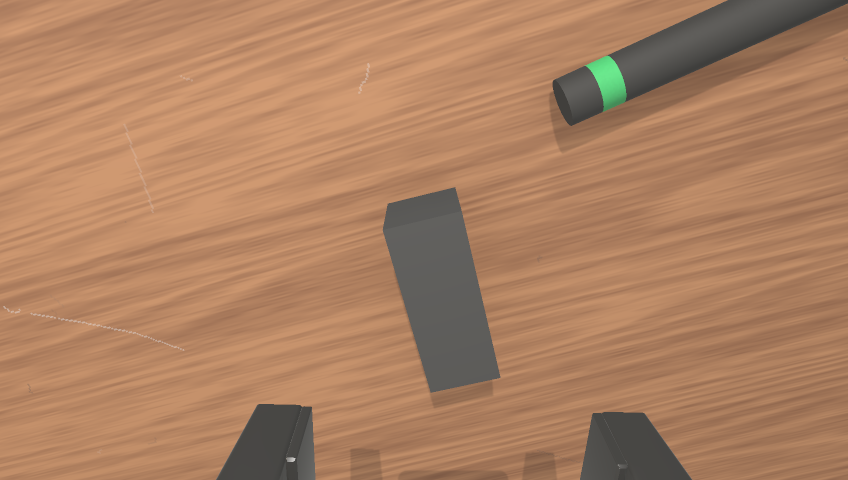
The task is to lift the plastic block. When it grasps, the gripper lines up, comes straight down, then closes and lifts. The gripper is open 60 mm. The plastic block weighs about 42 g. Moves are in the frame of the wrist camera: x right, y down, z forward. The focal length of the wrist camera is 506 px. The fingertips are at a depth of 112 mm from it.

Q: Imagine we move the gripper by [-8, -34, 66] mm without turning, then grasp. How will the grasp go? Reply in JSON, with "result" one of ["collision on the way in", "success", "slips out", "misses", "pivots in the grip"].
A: {"result": "success"}

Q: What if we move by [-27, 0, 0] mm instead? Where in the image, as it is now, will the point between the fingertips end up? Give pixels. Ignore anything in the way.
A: [329, 448]
